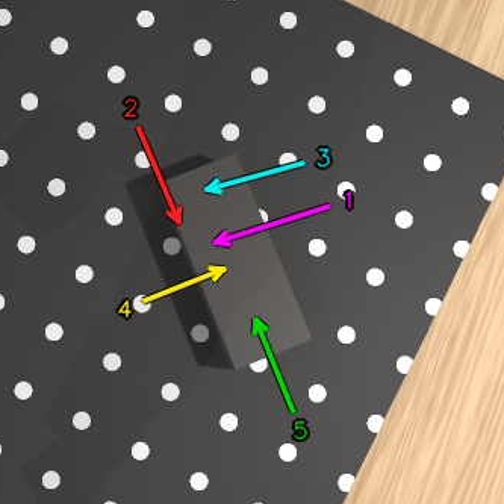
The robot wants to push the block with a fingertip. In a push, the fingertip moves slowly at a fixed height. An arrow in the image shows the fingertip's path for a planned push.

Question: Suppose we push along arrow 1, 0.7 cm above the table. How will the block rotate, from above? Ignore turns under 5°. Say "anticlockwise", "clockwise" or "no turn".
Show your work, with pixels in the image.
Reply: The push goes from [328, 206] to [215, 242].
In the image, it goes mostly left.
The center of mass is at [233, 263].
The push's line passes above the center of mass.
Pushing left, above the center of mass, turns it counterclockwise.
Answer: anticlockwise
